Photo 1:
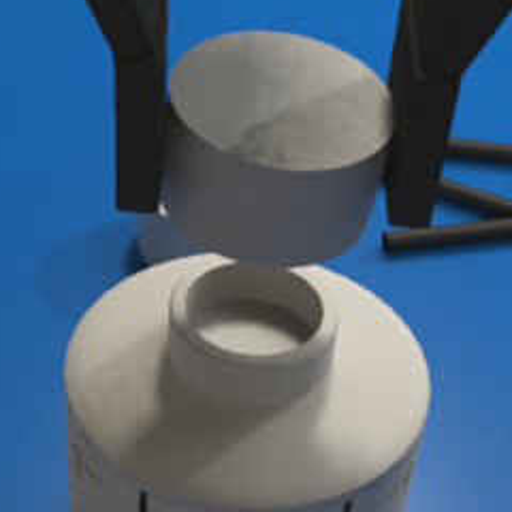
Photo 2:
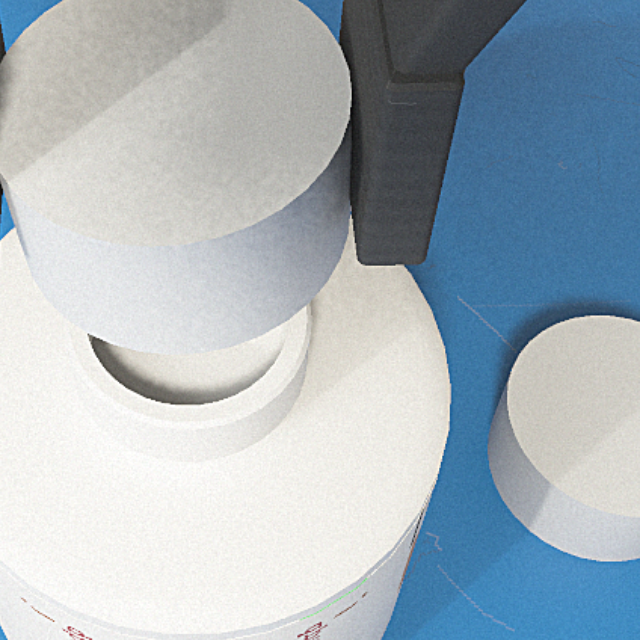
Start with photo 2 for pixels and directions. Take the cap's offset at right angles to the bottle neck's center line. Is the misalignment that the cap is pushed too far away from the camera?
No
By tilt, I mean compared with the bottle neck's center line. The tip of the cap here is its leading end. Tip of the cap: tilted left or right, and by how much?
Right by 4.3°
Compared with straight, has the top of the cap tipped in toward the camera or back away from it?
It has tipped 1.6 degrees back away from the camera.
